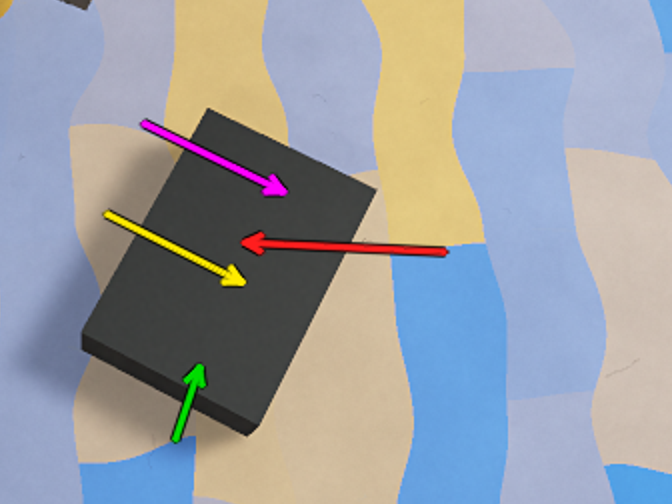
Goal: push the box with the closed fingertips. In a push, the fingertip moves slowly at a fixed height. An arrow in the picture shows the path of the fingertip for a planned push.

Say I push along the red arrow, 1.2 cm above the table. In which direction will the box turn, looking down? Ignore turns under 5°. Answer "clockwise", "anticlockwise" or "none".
anticlockwise
